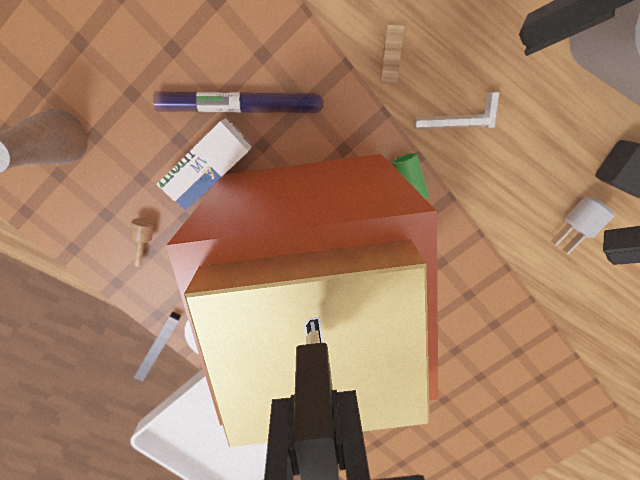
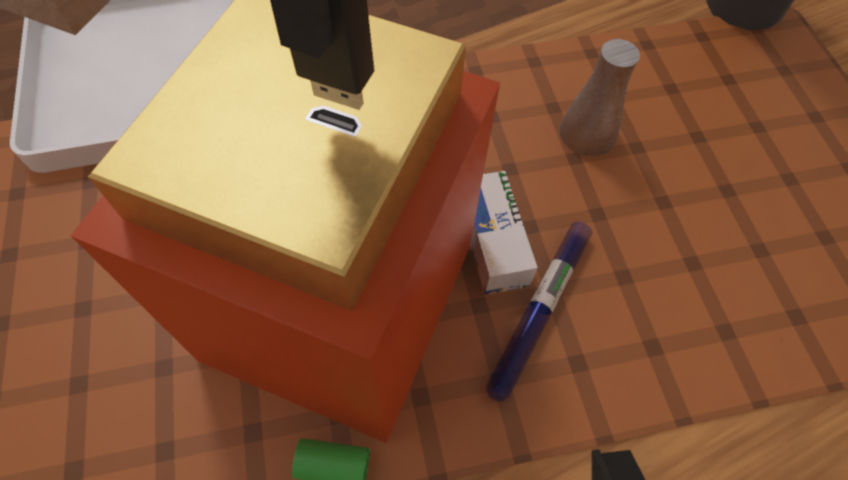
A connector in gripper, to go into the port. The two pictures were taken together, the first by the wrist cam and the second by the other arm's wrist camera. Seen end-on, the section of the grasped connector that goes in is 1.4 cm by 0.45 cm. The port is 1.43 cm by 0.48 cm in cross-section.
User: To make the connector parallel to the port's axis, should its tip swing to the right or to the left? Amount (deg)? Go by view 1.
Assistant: 0°

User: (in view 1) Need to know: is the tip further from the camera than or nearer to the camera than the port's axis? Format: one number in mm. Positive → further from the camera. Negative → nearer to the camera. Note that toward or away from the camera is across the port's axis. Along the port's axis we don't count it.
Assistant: -2.8

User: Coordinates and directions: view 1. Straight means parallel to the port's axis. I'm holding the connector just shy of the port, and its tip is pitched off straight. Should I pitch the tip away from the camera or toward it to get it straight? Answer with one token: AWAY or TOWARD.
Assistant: AWAY

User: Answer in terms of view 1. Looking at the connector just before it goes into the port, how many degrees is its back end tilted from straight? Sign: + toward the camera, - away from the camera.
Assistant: -2°

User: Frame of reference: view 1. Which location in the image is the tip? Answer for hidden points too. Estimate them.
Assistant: (313, 346)

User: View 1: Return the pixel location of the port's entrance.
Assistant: (314, 335)

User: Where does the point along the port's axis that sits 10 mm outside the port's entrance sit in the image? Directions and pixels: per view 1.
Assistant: (314, 352)

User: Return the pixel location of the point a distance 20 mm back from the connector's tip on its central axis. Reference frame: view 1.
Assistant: (315, 390)

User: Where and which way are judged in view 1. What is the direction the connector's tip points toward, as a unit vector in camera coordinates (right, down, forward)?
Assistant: [-0.03, -0.42, 0.91]

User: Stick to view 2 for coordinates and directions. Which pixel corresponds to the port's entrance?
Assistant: (335, 119)

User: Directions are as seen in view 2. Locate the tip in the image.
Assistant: (340, 97)

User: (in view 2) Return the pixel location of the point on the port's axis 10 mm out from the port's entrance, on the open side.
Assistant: (331, 95)

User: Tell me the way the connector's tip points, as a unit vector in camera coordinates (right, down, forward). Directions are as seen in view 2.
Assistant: [0.02, 0.50, 0.87]

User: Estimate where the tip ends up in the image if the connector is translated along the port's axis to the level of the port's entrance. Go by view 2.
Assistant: (343, 122)

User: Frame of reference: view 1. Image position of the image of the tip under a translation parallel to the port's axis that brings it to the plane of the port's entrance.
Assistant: (313, 329)

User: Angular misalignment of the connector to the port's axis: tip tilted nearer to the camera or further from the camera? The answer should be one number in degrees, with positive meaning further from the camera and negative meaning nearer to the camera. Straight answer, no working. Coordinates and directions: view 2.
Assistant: -2
